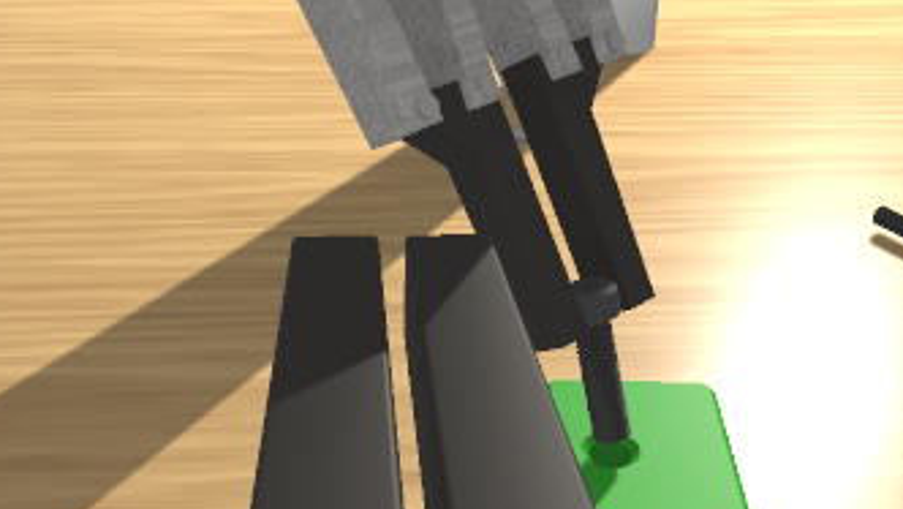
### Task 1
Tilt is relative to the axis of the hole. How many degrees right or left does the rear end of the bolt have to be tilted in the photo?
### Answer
15° right.
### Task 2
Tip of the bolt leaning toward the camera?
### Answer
Yes
